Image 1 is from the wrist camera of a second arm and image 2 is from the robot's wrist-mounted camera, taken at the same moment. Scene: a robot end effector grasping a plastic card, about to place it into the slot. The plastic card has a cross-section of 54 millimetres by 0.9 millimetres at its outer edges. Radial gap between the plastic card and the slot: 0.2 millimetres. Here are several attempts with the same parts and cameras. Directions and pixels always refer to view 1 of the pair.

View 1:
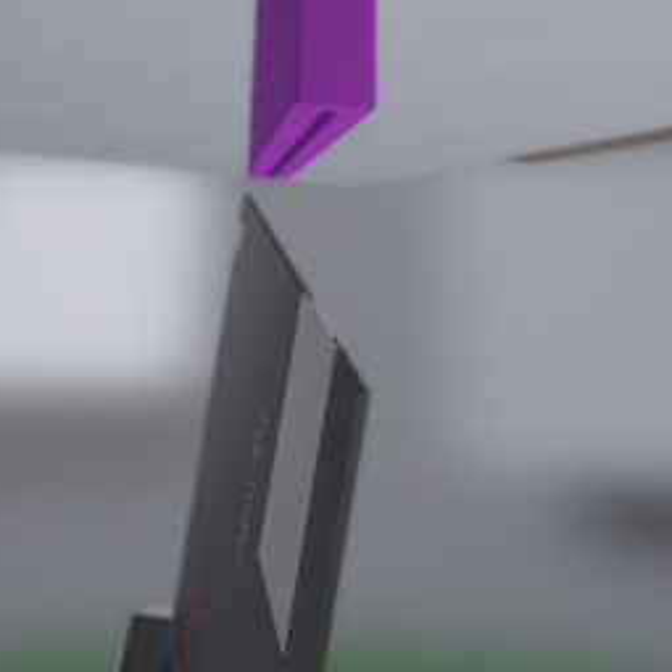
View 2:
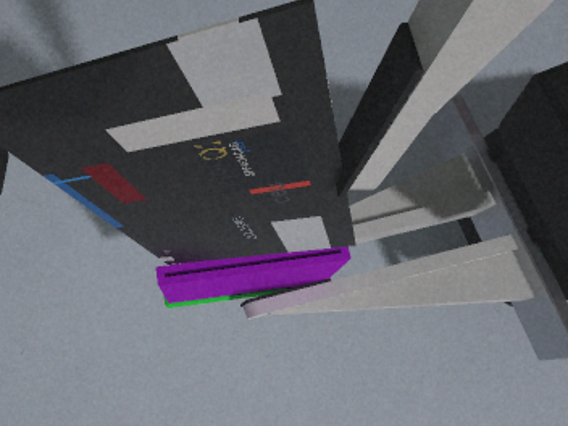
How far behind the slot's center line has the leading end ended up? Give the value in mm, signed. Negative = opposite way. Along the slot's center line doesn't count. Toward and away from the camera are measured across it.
-0.1
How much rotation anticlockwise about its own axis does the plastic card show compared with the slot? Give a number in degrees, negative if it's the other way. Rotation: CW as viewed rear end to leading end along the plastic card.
-7.3
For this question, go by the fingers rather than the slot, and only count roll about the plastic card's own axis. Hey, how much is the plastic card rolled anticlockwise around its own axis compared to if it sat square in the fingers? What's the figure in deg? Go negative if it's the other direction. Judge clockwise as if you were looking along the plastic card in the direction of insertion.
-1.0
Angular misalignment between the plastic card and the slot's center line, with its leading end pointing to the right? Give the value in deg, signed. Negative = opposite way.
+7.6
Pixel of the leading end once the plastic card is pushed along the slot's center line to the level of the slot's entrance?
x=290, y=154

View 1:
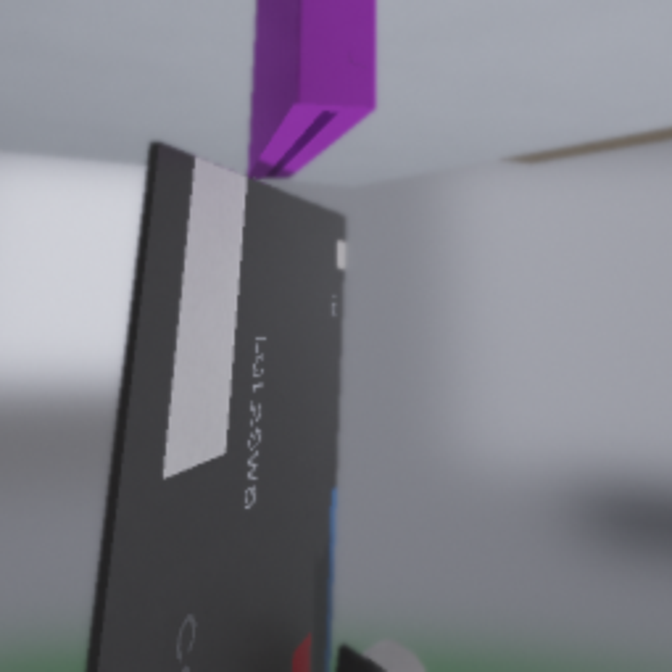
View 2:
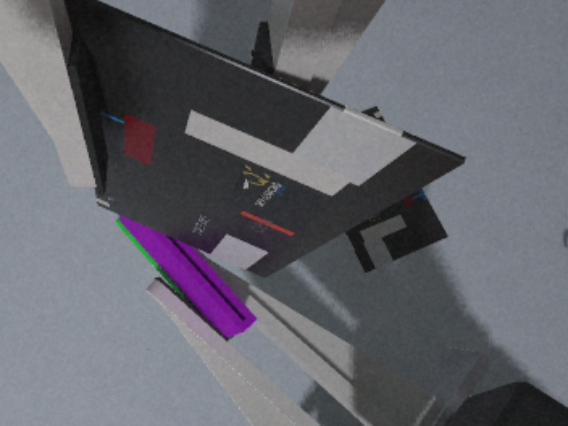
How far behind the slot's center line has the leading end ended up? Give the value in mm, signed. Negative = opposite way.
+2.1
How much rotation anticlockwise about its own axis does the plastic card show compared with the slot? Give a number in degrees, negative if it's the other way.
+25.7
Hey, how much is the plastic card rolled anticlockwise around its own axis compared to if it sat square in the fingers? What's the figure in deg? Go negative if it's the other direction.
-22.5
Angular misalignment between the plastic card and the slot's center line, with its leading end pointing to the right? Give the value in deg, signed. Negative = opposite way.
+1.4
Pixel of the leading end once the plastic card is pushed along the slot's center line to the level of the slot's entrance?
x=277, y=156

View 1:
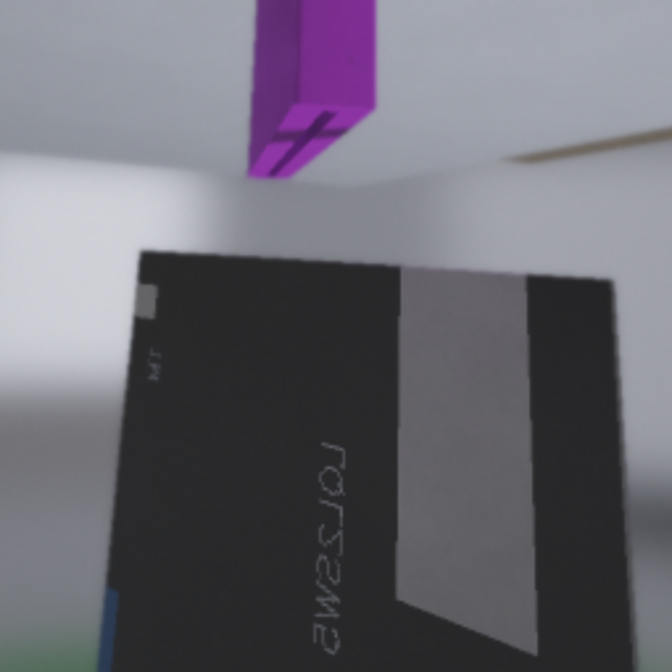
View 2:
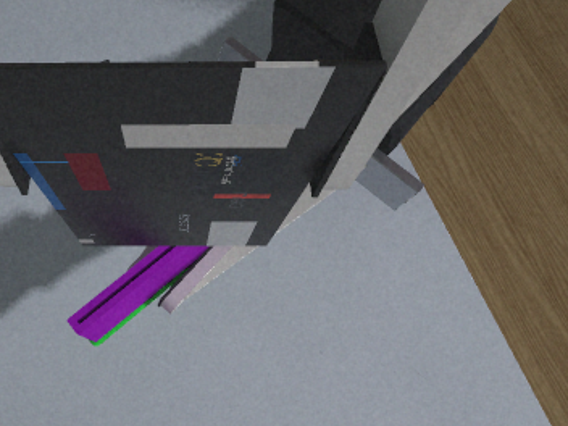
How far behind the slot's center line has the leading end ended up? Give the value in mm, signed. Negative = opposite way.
-8.8
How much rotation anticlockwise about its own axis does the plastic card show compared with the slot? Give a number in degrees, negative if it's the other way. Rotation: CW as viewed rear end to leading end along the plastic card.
-40.2
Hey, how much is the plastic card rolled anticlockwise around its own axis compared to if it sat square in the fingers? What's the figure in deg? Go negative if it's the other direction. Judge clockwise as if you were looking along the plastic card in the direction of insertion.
0.0
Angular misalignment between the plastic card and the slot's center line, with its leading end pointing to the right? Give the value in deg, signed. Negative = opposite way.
+0.9
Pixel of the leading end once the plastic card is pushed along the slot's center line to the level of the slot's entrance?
x=322, y=144

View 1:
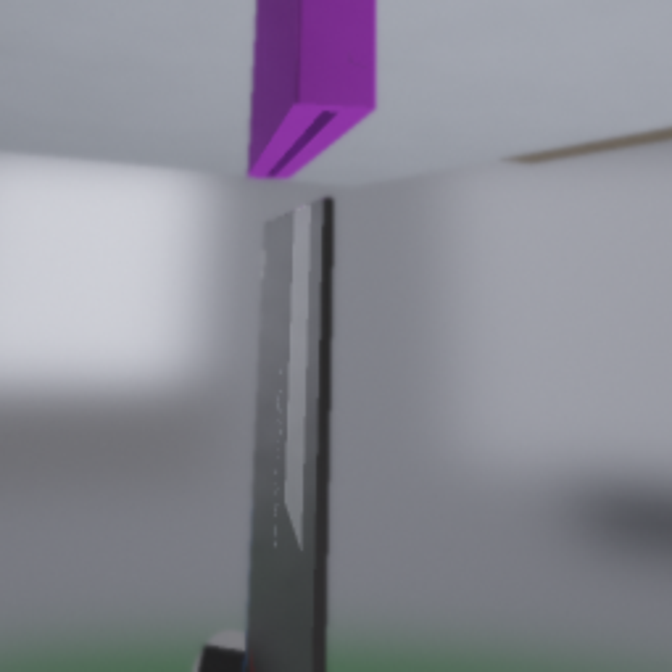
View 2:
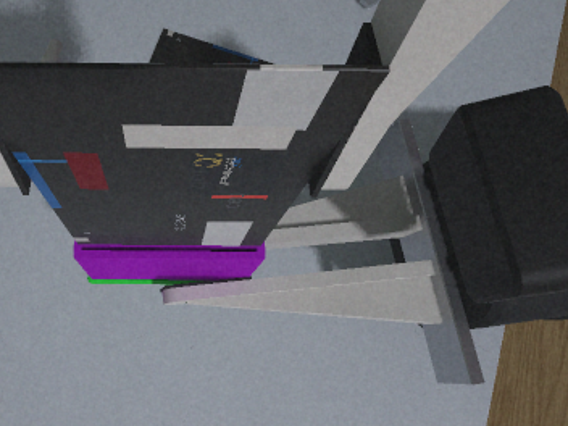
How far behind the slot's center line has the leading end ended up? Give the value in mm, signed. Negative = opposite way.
0.0
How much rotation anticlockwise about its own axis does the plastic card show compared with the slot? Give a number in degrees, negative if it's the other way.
0.0
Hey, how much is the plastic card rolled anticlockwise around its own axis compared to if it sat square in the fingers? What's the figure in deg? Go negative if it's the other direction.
0.0
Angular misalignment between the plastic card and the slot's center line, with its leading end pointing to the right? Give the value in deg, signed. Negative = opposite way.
0.0
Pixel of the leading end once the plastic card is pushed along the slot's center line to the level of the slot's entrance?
x=290, y=154

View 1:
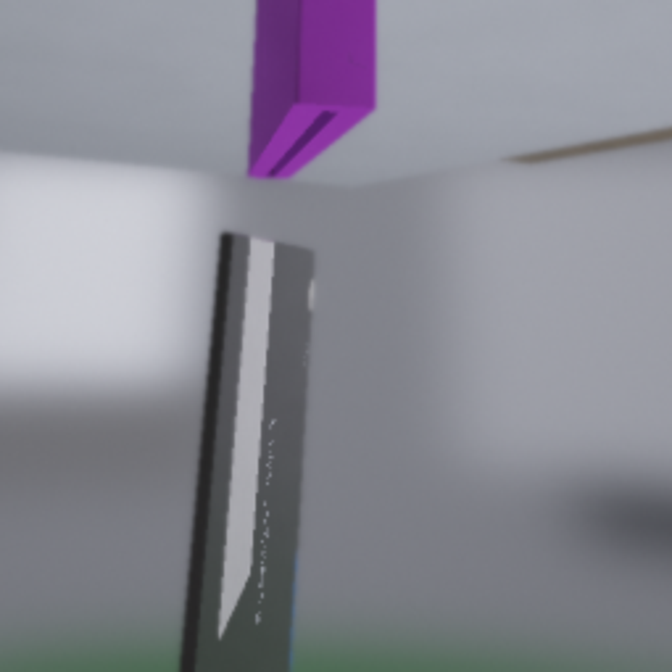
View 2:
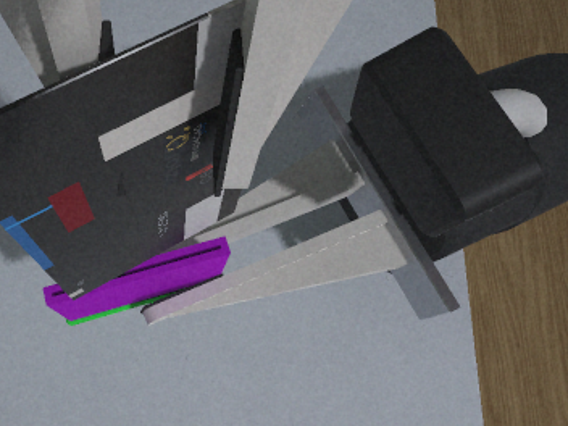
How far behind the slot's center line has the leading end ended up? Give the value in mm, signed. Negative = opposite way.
-6.4
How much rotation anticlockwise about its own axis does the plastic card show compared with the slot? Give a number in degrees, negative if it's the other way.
+13.5
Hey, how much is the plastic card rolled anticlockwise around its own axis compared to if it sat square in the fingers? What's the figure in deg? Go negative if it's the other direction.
+30.3
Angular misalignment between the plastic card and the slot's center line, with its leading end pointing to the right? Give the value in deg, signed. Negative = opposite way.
+2.0
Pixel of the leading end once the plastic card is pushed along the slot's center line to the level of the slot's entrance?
x=287, y=146
